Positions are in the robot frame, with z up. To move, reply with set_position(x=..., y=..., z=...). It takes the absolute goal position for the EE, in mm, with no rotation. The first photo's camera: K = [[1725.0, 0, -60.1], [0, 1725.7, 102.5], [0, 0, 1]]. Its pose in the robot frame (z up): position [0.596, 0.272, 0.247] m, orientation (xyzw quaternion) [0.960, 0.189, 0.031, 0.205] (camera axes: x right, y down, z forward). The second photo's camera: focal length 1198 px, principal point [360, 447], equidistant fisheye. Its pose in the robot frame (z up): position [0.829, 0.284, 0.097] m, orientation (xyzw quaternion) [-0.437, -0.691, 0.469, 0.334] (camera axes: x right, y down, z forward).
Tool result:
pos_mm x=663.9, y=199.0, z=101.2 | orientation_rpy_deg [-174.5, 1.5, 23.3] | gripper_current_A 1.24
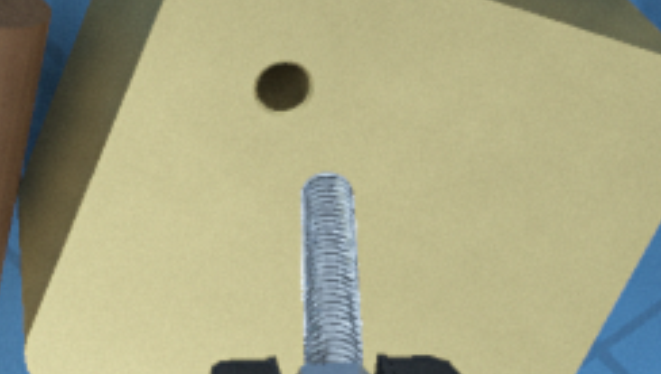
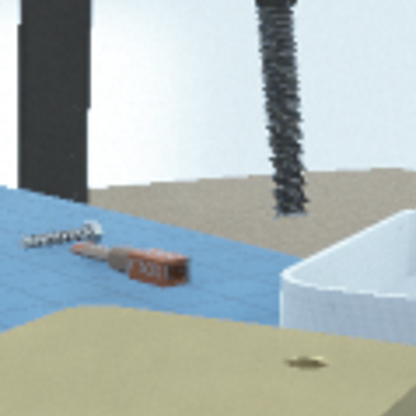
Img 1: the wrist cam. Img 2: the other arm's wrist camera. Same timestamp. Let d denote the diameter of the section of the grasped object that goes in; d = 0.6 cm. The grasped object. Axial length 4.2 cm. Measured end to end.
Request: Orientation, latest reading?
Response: [-174.5, 1.5, 23.3]
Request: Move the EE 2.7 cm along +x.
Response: set_position(x=690.9, y=199.0, z=101.2)
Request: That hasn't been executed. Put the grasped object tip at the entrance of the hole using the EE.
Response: set_position(x=661.4, y=201.2, z=78.3)
